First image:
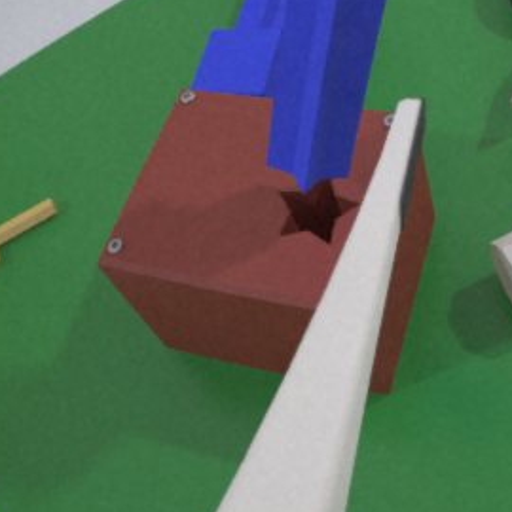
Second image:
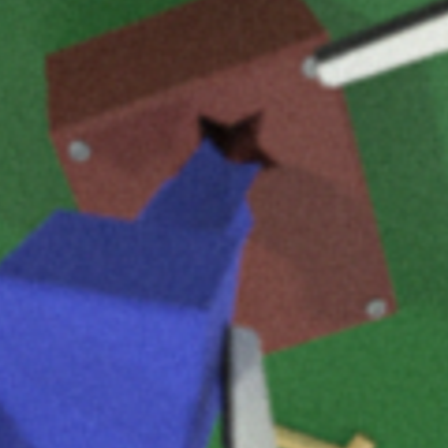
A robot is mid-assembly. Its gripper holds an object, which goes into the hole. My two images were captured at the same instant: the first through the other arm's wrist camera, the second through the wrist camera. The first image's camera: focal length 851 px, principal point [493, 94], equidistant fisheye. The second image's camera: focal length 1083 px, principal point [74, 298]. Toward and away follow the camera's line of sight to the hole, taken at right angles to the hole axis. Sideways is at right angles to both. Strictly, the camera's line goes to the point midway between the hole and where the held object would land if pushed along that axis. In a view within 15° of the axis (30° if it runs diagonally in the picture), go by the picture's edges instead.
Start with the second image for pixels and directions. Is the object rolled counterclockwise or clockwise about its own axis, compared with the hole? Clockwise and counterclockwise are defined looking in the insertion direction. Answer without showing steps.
Clockwise
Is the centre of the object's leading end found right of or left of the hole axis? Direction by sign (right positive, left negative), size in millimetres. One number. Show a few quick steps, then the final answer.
Tip at [215, 187], hole at [228, 153]
Gap along the axis ≈ 13.4 mm
Pushed straight in, it lands at [207, 163]
Its miss has a component of 23.5 px left
Scale that way ≈ 4.38 px/mm
Offset = 23.5 / 4.38 = 5.4 mm
Answer: -5.4
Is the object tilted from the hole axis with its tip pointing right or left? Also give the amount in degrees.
13° right
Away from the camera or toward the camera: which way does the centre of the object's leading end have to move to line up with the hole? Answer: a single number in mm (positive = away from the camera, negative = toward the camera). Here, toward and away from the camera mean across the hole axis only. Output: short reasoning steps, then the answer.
The second image: tip at [215, 187], hole at [228, 153]
The first image: tip at [308, 162], hole at [314, 208]
Let g be the gap along the axis, d the offset away from the second image's camera, and s the offset to the right in the second image
s ≈ -5.4 mm
In the second image it looks 5.9 mm out along the axis: 0.43 g + 0.9 d + 0.02 s = 5.9
In the first image it looks 2.7 mm across the axis (right is positive): -0.84 d - 0.55 s = 2.7
Solving: g = 13.3 mm, d = 0.3 mm
Answer: -0.3
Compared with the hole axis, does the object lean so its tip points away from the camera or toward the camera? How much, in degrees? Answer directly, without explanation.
17° away
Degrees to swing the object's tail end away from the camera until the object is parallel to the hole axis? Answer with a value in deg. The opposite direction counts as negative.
17
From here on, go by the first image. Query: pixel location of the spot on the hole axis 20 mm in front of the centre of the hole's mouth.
[297, 164]
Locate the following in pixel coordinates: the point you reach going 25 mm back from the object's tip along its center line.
[320, 90]
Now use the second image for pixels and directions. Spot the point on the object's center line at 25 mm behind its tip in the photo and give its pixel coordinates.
[196, 218]
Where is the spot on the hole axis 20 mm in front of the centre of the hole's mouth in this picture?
[243, 191]
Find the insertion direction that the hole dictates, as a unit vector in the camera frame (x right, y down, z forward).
[-0.04, -0.51, 0.86]
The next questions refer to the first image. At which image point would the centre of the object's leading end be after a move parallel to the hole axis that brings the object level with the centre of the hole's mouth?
[319, 191]
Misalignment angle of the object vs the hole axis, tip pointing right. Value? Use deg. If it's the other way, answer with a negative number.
-21
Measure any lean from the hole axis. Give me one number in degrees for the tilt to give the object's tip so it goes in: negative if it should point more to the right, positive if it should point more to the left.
-21°
